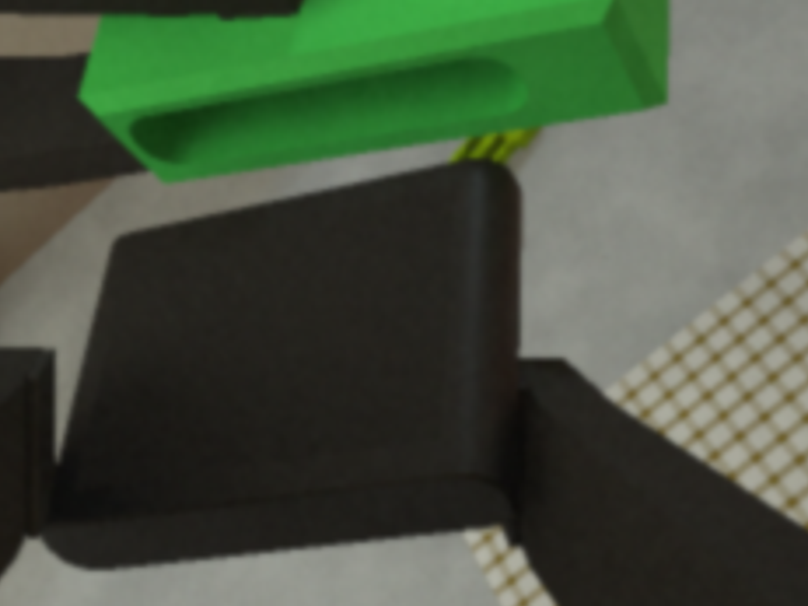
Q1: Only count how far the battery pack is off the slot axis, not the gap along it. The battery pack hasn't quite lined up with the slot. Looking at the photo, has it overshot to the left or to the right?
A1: It has overshot to the right.

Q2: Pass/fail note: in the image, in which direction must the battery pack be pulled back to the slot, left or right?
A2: Left

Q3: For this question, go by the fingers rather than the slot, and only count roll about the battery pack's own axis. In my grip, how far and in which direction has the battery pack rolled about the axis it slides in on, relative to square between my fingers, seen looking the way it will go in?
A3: 26° counterclockwise

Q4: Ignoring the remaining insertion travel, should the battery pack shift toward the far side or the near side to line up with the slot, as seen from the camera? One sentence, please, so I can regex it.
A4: It should shift toward the near side.

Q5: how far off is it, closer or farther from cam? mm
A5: farther, 2.5 mm

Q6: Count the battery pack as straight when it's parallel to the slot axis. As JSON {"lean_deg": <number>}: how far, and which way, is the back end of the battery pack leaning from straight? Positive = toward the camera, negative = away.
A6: {"lean_deg": 10}

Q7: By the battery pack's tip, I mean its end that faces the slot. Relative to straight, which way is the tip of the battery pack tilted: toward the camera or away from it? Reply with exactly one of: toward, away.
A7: away

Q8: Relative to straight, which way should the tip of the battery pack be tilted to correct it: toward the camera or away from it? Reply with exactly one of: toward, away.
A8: toward
